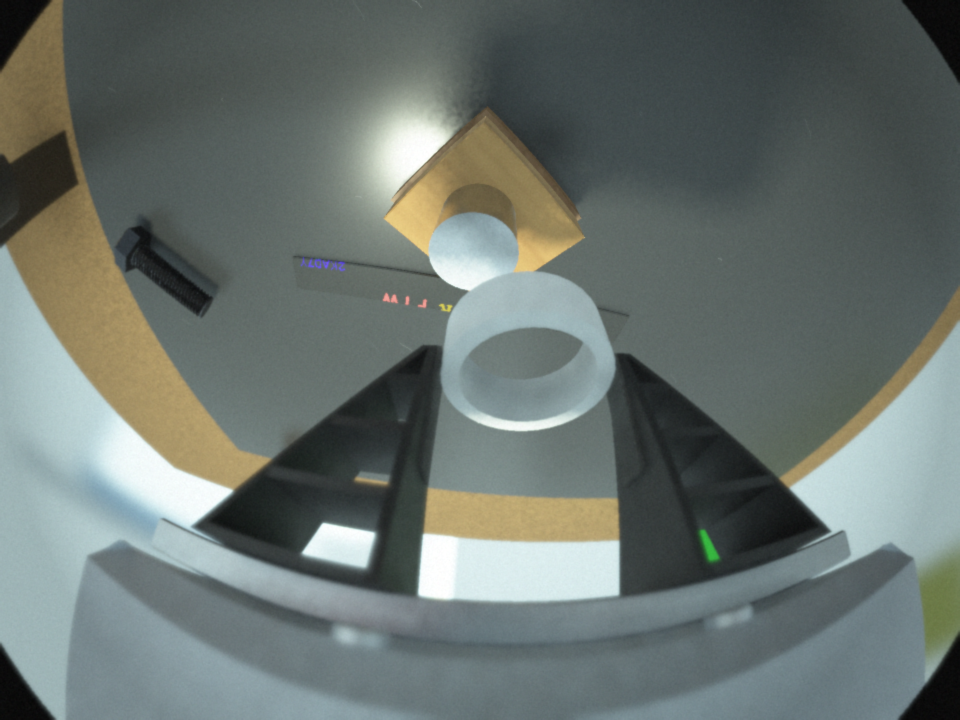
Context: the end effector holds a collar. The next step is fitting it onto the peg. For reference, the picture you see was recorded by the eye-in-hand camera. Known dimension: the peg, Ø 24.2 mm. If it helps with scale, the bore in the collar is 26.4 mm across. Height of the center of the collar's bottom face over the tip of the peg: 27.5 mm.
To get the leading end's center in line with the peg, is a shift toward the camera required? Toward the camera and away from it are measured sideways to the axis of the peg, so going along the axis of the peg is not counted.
Yes
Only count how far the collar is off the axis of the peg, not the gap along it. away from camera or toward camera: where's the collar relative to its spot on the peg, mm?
away from camera, 4 mm
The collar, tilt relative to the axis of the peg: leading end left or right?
Left
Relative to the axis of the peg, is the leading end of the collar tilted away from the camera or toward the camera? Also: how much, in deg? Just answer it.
Away, 2.2°
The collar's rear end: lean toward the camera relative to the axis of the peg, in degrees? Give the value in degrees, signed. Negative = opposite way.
2.2
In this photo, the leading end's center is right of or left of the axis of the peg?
Right
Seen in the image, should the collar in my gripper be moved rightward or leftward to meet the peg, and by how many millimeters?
Leftward, 13 mm
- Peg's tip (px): [473, 253]
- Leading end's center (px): [524, 337]
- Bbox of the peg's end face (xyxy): [428, 212, 518, 290]
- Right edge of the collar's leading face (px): [598, 339]
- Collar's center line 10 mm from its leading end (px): [528, 372]
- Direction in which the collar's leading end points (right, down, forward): [0.03, -0.70, 0.71]
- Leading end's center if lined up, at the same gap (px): [464, 320]
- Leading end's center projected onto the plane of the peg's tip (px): [519, 268]
